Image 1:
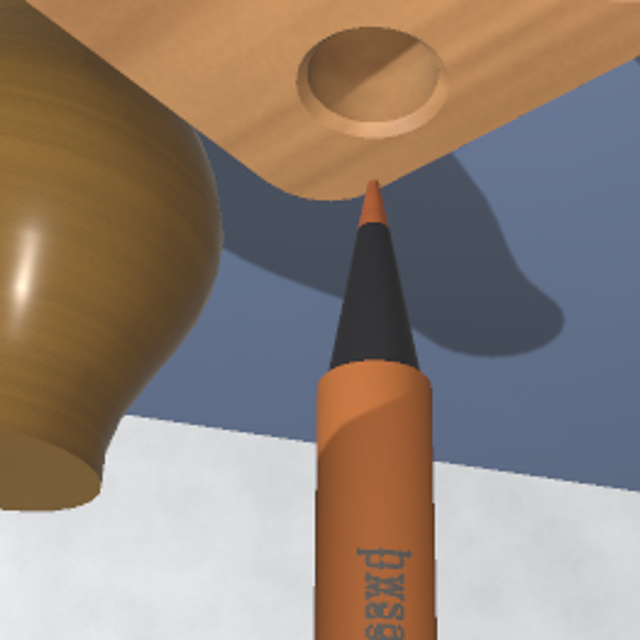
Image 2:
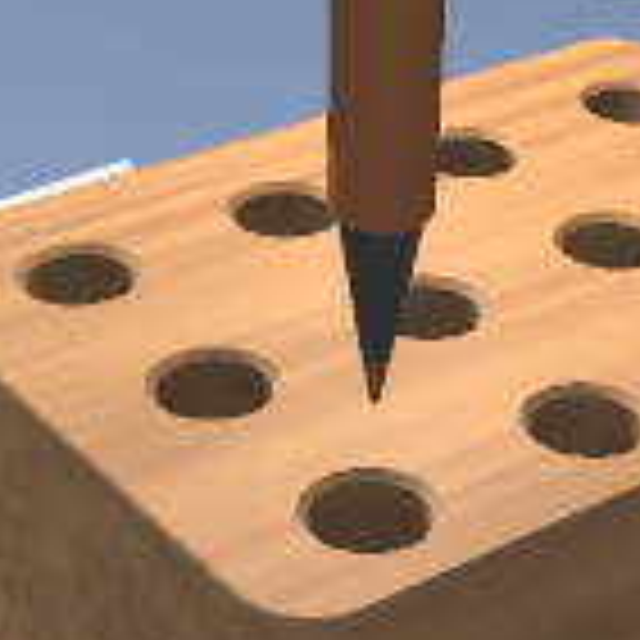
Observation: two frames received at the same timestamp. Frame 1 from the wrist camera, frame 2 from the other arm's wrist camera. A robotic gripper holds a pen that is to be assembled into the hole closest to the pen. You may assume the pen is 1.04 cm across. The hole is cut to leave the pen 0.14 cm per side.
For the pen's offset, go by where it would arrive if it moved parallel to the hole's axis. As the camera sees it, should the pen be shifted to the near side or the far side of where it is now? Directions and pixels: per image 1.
the far side
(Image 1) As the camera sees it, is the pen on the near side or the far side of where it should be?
the near side
